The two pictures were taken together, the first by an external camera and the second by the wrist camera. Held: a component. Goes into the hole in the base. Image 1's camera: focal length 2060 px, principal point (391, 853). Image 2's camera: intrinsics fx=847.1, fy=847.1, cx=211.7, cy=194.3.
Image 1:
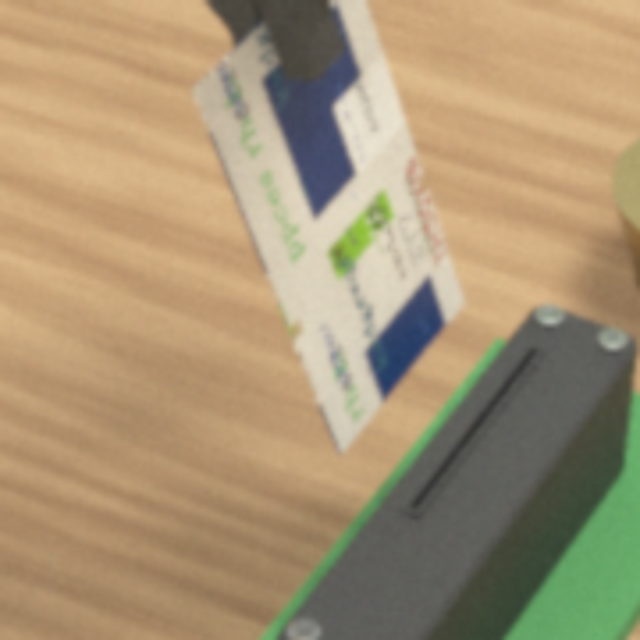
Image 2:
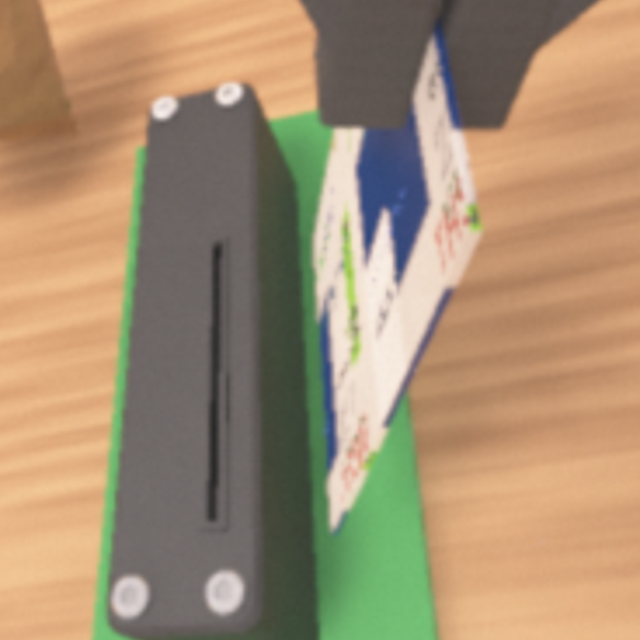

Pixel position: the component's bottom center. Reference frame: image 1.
(403, 377)
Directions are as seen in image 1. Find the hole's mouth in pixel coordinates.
(475, 426)
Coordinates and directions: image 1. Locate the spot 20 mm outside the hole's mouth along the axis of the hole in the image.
(477, 357)
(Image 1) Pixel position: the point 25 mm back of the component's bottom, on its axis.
(368, 281)
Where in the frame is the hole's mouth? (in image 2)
(215, 367)
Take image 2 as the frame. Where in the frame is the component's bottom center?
(324, 372)
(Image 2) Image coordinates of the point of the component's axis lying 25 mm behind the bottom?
(343, 303)
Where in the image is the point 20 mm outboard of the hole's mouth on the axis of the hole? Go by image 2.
(176, 318)
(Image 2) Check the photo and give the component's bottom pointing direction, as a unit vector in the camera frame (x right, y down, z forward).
[0.00, 0.59, 0.81]
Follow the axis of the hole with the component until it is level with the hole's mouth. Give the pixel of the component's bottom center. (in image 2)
(326, 375)
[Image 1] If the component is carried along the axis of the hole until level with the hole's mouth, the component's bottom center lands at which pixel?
(403, 380)
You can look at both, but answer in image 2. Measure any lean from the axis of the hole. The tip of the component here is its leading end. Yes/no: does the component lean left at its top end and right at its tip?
no
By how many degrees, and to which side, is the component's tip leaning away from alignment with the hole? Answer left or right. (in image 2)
19 degrees, left
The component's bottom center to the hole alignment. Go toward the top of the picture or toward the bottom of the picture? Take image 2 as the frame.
up
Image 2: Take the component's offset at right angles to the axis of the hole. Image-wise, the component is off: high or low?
Low
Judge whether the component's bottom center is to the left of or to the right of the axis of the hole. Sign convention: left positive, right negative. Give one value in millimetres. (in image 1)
15.8
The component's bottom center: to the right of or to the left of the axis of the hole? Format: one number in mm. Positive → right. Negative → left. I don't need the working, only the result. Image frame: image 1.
-15.8
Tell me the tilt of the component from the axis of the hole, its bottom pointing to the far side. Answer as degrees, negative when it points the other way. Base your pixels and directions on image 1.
-10
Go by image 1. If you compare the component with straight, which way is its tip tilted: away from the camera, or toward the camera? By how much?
Toward the camera, 10 degrees
